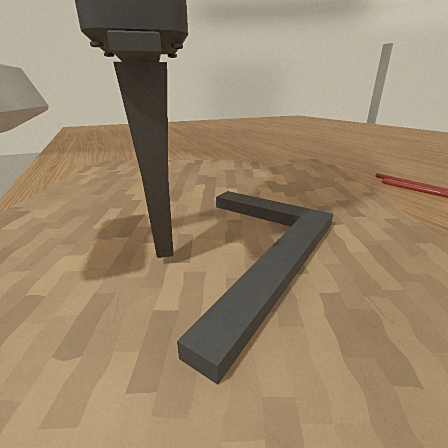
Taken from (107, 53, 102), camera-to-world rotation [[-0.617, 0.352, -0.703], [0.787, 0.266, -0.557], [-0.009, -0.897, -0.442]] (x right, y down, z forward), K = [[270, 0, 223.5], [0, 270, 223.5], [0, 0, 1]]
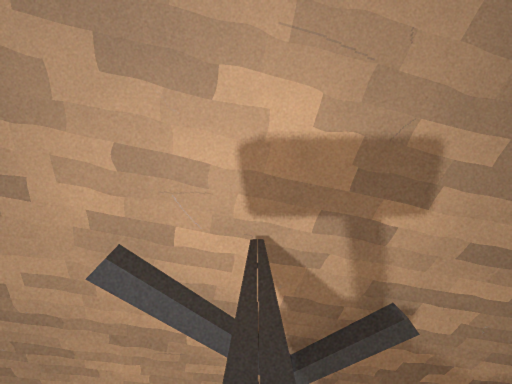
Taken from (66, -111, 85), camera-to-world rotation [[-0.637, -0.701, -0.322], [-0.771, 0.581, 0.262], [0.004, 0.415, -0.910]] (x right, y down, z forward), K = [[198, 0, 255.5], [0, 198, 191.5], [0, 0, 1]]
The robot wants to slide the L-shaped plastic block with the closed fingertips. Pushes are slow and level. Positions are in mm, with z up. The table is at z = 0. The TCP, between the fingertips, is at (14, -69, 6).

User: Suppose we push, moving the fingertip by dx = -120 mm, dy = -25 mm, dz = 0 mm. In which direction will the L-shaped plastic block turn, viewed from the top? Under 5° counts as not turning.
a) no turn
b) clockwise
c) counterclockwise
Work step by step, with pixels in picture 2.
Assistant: The push goes from (257, 246) to (402, 337).
In picture 2, it goes mostly right.
The center of mass is at (264, 336).
The push's line passes above the center of mass.
Pushing right, above the center of mass, turns it clockwise.
Answer: b
